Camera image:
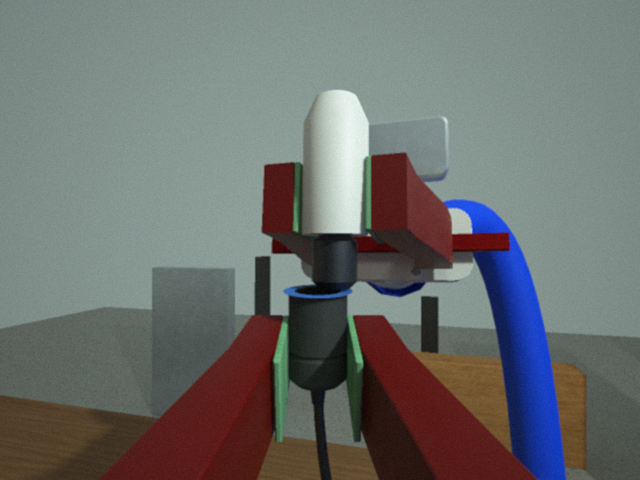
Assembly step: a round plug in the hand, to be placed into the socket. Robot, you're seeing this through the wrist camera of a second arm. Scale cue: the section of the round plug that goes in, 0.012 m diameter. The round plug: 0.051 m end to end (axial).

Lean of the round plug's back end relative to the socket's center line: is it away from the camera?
yes
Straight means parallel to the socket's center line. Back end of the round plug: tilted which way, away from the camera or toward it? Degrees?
Away from the camera, 6.1°
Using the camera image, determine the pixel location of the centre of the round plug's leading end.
x=334, y=288
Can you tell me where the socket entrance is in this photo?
x=317, y=290
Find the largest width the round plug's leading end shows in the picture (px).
32 px
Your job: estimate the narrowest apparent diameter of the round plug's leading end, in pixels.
3 px
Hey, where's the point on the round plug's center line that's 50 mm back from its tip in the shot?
x=336, y=101
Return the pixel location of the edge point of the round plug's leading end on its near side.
x=334, y=289
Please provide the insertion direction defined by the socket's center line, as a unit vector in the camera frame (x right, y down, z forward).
[0.00, 1.00, 0.06]
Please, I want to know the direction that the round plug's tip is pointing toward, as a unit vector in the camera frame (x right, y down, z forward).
[-0.01, 1.00, -0.05]
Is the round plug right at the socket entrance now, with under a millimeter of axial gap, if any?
yes
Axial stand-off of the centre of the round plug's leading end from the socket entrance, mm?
0.5 mm
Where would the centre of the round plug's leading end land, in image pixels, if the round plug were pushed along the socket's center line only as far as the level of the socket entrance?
x=334, y=290
